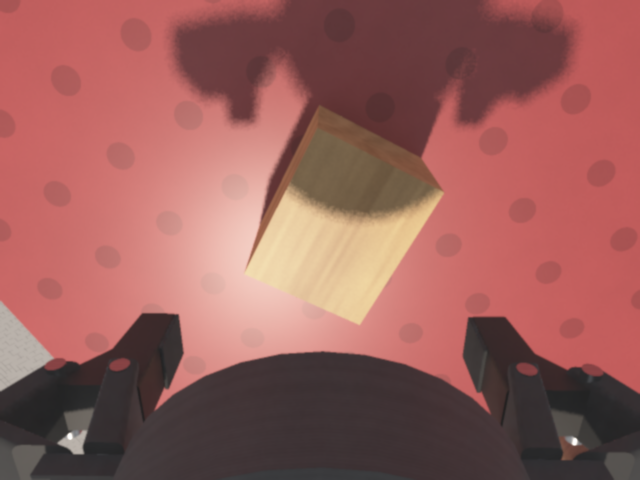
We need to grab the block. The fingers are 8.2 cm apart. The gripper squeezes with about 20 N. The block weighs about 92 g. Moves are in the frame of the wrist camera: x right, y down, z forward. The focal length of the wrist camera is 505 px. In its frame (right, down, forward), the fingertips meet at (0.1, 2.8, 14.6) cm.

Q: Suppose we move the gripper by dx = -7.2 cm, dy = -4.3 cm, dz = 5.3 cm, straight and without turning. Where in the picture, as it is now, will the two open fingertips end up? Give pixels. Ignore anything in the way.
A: (36, 199) and (243, 201)

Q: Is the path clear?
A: No.

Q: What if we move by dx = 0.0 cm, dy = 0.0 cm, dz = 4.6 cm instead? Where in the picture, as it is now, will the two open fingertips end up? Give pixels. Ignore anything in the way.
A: (214, 311) and (430, 313)

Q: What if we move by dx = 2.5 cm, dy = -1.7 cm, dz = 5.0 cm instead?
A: (280, 265) and (491, 267)
